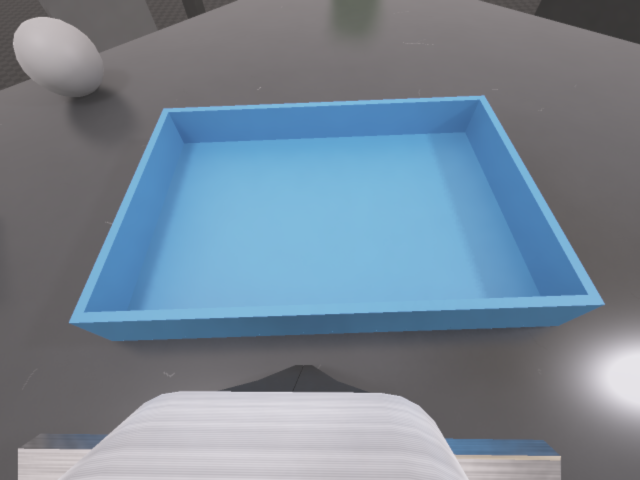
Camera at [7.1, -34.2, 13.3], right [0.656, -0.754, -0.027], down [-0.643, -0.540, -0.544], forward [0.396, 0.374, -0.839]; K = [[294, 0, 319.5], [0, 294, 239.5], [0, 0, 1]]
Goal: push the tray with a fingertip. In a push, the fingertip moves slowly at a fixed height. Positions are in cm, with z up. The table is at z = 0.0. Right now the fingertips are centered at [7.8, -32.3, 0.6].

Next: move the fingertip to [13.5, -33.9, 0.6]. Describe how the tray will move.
It slides, and turns counterclockwise by about 10° (seen from above).

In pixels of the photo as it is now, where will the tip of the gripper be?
[413, 297]

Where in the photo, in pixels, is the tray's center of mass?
[327, 206]

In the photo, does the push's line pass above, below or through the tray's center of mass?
Below it

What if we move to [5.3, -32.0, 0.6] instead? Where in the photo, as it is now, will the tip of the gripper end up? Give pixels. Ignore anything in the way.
[253, 425]

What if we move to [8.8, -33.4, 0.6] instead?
[341, 375]
